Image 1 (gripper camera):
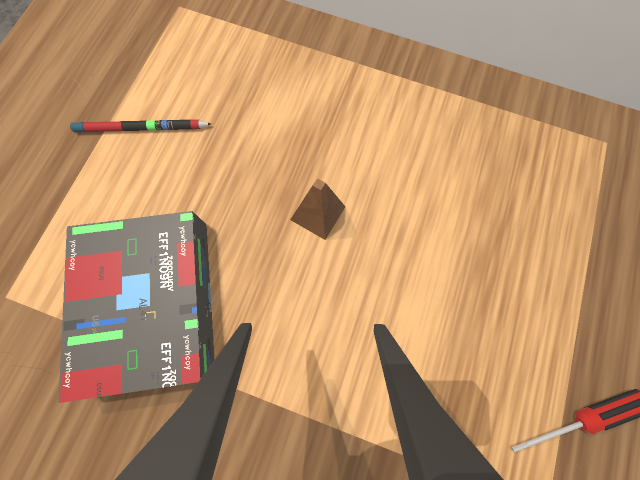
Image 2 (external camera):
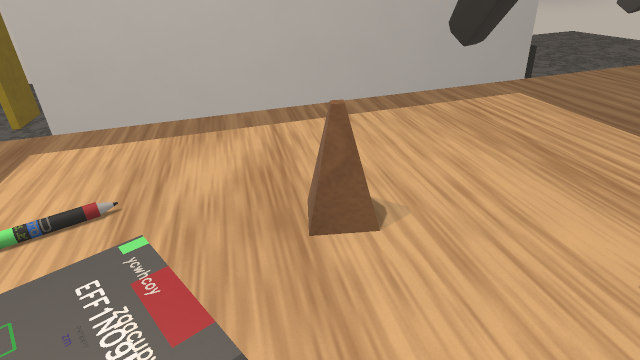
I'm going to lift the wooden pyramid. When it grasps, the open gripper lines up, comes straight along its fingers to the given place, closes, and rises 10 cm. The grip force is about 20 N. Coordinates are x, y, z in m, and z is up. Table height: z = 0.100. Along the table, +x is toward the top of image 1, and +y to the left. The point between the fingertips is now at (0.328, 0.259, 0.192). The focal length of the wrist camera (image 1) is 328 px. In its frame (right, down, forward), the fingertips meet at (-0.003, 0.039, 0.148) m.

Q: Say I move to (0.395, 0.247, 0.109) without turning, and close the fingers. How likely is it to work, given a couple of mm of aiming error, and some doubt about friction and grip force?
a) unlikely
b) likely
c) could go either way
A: a

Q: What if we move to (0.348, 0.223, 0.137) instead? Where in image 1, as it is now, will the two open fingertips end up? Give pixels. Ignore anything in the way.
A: (326, 292) and (413, 293)

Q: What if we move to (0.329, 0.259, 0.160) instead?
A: (262, 324) and (363, 324)

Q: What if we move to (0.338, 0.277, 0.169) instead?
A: (225, 306) and (330, 307)

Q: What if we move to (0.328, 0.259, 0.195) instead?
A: (250, 326) and (375, 327)

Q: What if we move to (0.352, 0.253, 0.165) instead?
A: (274, 281) and (374, 282)

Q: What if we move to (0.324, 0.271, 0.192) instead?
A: (224, 337) and (348, 338)

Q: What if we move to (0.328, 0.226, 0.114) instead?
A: (320, 325) and (400, 325)

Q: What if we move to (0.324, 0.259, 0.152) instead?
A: (264, 333) and (361, 334)
